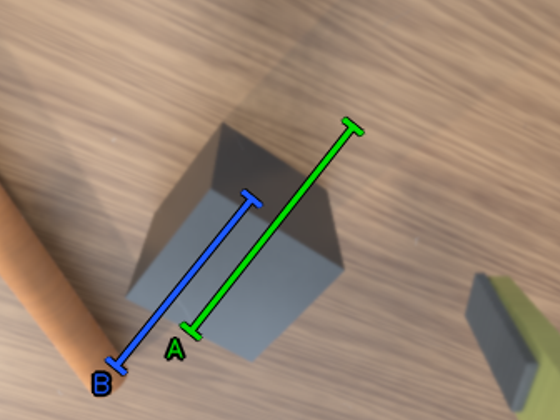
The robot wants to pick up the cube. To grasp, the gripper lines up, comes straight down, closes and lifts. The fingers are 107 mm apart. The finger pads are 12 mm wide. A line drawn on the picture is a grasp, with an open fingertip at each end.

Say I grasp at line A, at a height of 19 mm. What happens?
It's held firmly, and lifts cleanly.
